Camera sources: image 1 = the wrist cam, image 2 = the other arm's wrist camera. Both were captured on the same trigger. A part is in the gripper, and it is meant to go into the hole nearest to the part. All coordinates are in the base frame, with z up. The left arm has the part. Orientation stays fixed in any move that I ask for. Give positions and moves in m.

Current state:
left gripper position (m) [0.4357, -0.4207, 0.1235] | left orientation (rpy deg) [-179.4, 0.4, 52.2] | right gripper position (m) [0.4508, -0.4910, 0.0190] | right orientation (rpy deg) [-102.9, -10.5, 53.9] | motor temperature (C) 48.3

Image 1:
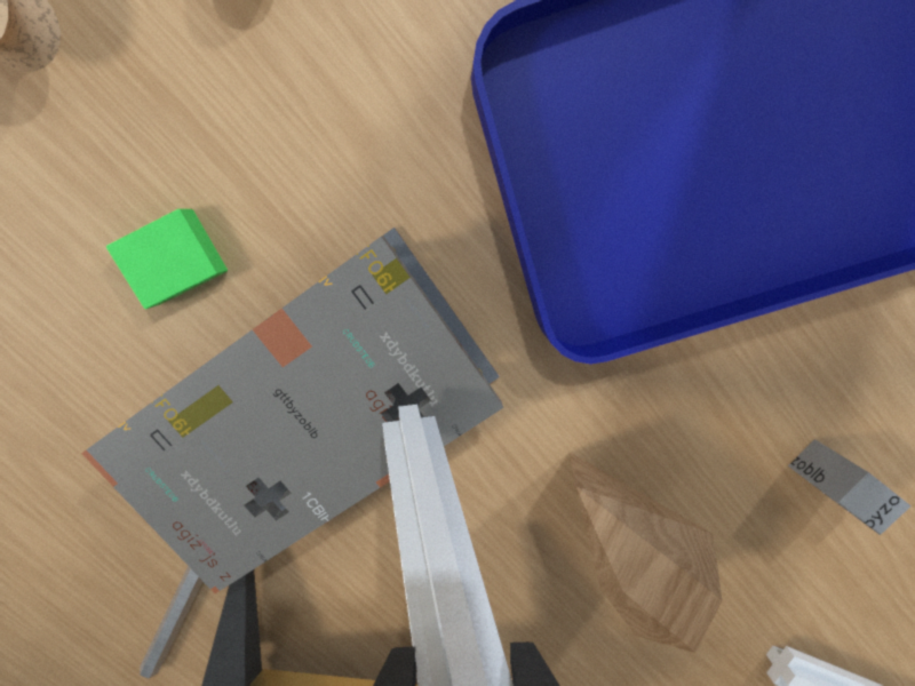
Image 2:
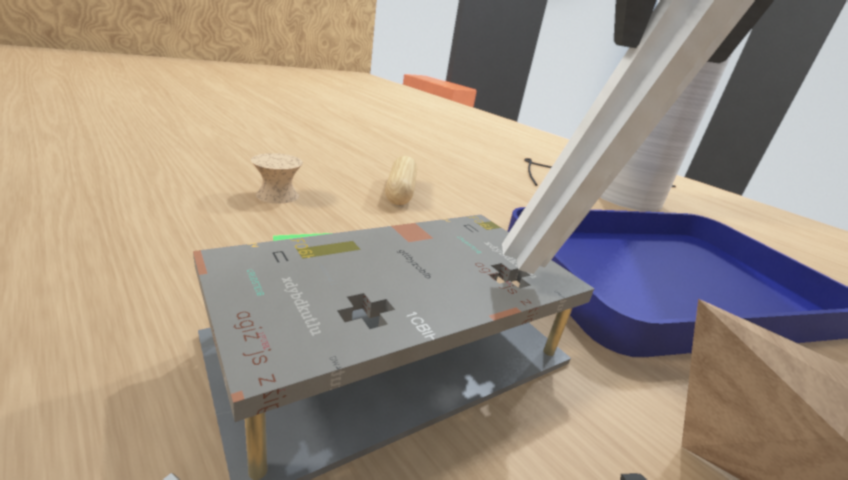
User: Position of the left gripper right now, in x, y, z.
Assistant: [0.4357, -0.4207, 0.1235]
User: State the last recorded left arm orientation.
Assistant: [-179.4, 0.4, 52.2]
